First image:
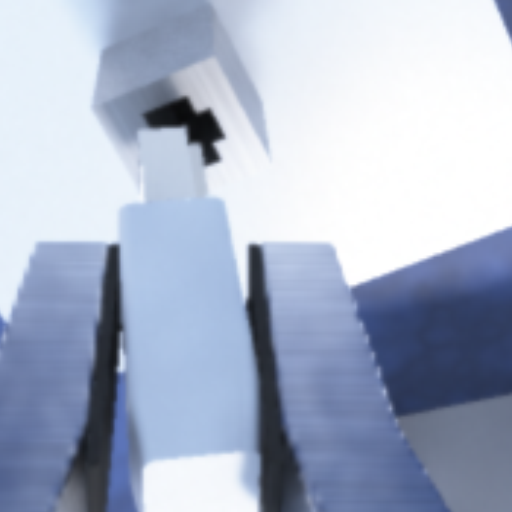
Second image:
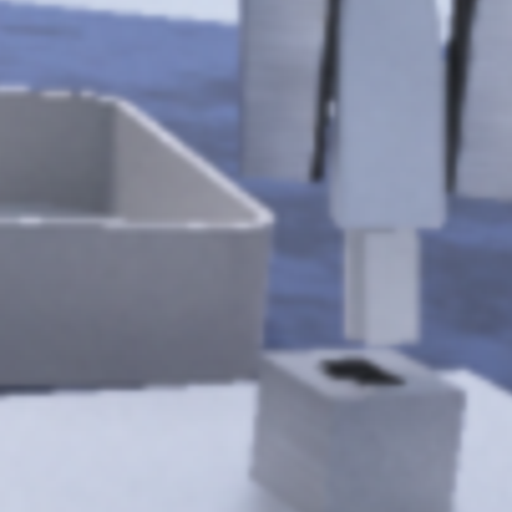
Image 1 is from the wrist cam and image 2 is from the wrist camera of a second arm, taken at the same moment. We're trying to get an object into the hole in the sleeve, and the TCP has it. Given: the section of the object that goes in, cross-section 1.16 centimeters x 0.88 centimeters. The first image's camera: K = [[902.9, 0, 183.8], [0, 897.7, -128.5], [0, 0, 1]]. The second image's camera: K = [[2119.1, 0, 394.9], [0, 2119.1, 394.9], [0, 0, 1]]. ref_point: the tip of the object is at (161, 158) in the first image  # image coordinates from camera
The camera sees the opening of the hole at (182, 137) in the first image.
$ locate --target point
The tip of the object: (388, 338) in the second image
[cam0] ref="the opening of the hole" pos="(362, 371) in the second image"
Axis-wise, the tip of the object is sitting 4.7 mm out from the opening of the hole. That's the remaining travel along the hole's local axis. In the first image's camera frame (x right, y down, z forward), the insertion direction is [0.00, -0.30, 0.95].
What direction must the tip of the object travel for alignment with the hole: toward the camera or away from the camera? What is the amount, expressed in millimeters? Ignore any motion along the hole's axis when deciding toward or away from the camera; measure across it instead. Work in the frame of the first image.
Toward, 0.4 mm
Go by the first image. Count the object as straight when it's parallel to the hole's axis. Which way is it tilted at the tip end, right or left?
left
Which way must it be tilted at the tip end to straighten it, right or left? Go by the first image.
right
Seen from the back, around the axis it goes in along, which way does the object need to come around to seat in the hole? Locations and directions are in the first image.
Counterclockwise
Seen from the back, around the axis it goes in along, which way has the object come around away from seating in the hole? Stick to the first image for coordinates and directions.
Clockwise
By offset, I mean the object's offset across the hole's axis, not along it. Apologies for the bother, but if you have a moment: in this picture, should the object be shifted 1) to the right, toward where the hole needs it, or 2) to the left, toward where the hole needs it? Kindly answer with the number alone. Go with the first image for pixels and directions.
1
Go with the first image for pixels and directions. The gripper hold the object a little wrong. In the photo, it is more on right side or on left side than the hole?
Left side
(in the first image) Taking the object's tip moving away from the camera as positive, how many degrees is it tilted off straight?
-8°
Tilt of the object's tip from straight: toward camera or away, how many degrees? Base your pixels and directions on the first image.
Toward, 8°
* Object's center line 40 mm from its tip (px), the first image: (194, 436)
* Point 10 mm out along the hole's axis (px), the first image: (182, 179)
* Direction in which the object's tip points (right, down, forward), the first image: [-0.11, -0.43, 0.89]
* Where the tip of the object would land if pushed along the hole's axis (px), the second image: (385, 372)
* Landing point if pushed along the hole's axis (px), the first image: (162, 139)
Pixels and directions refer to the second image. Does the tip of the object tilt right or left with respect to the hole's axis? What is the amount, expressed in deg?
Right, 7°
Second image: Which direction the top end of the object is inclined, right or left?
It is inclined to the left.
